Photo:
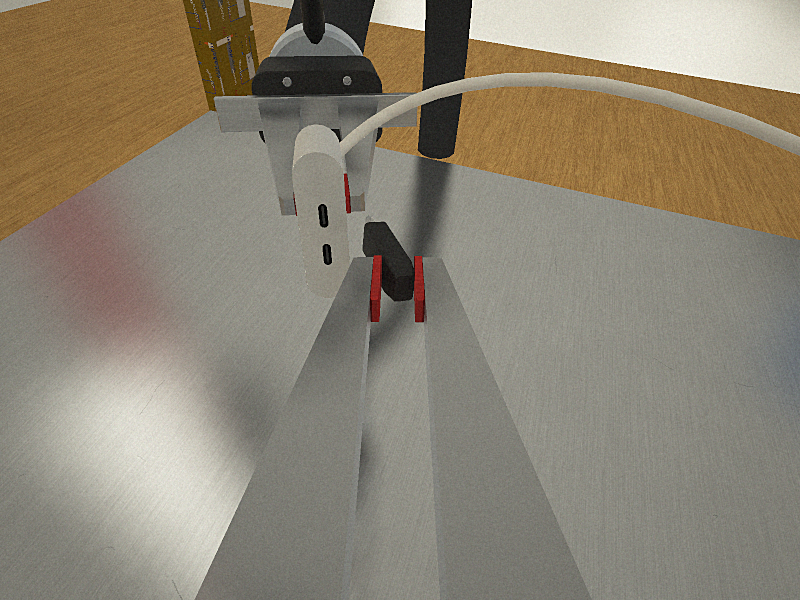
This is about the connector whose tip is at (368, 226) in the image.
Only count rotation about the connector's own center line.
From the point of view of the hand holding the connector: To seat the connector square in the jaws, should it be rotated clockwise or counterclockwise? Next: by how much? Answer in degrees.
7 degrees counterclockwise
